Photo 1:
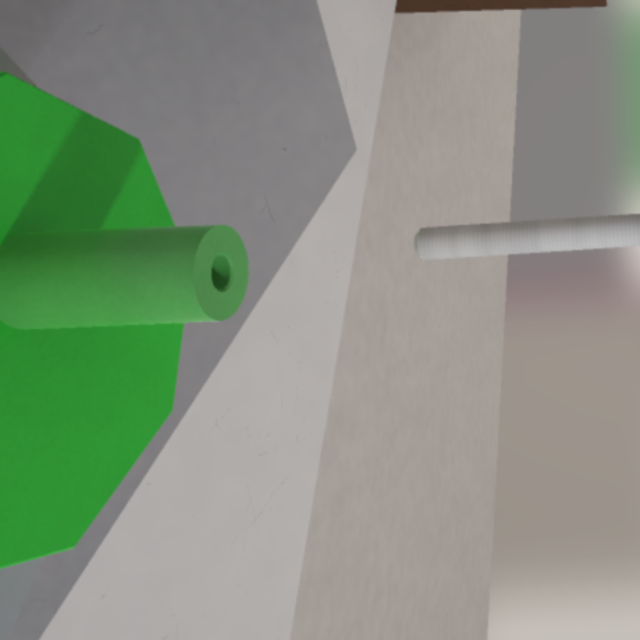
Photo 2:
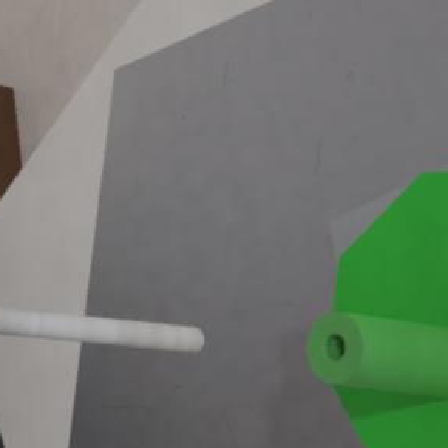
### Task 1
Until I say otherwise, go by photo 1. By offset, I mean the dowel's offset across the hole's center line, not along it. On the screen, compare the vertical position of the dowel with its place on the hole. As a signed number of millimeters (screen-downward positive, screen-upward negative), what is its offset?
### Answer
-3.0 mm
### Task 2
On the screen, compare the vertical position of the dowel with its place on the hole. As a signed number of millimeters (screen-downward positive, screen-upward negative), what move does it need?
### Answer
+3.0 mm
